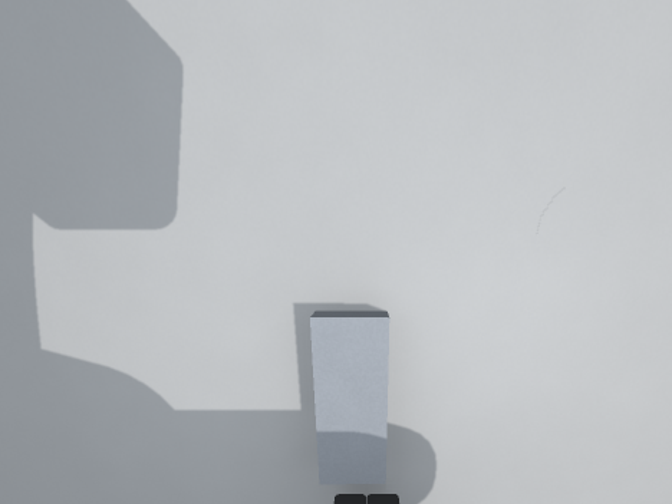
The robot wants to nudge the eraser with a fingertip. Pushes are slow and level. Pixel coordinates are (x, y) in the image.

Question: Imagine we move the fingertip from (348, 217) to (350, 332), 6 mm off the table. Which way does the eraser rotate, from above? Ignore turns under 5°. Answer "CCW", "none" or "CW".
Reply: none
